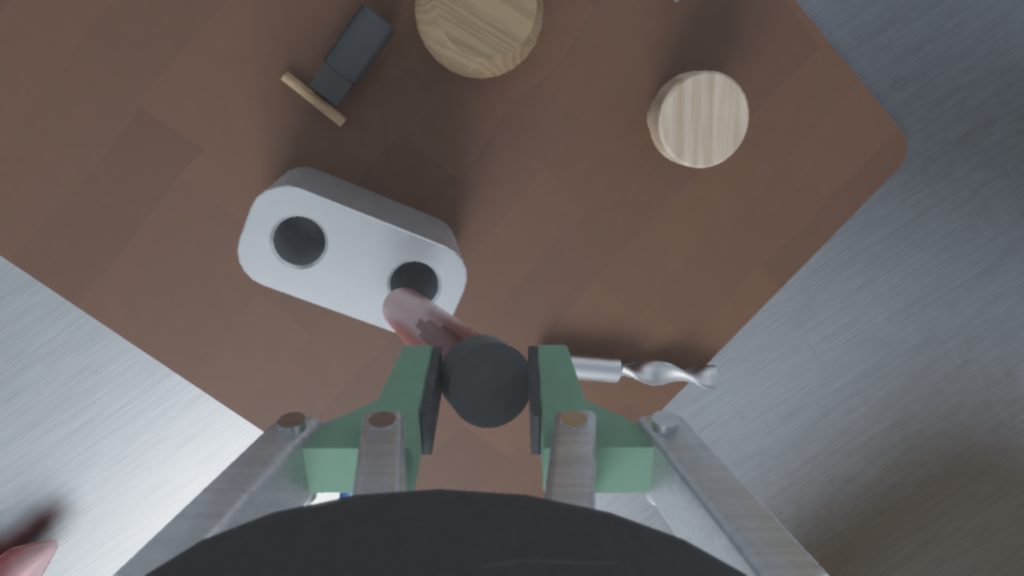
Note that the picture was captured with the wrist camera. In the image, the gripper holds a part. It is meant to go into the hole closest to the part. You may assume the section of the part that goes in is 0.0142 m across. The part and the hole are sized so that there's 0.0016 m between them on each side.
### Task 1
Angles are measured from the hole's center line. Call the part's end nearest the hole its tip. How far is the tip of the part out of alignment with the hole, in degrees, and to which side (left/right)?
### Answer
10 degrees, left
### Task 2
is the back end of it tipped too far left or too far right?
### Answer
right
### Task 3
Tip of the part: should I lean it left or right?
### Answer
Right.
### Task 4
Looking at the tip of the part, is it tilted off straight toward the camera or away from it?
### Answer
Away
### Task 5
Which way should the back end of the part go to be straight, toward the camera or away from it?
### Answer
Away from the camera, by 9°.
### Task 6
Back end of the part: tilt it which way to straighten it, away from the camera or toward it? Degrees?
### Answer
Away from the camera, 9°
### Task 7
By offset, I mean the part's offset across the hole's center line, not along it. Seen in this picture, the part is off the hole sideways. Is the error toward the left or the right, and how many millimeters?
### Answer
Toward the left, 4 mm
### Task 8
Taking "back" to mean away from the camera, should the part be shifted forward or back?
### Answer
forward
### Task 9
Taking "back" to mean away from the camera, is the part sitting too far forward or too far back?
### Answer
too far back
